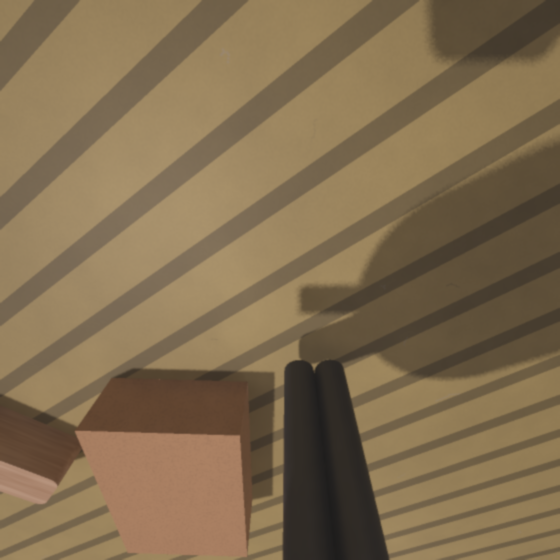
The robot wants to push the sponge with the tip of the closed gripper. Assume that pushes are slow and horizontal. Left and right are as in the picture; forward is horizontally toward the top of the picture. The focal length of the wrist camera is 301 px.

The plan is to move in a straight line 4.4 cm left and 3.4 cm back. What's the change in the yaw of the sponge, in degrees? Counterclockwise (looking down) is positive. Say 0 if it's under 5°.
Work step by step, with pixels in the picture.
The push goes from [313, 374] to [212, 429].
In the picture, it goes mostly left.
The center of mass is at [183, 473].
The push's line passes above the center of mass.
Pushing left, above the center of mass, turns it counterclockwise.
Answer: 21

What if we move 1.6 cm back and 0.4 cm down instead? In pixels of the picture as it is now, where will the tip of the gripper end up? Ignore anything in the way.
[311, 396]

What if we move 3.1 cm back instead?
[311, 426]

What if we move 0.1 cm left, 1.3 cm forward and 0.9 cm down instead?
[311, 335]

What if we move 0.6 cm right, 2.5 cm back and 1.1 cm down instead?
[320, 398]

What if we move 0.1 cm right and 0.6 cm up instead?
[316, 386]

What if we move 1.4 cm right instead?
[348, 374]
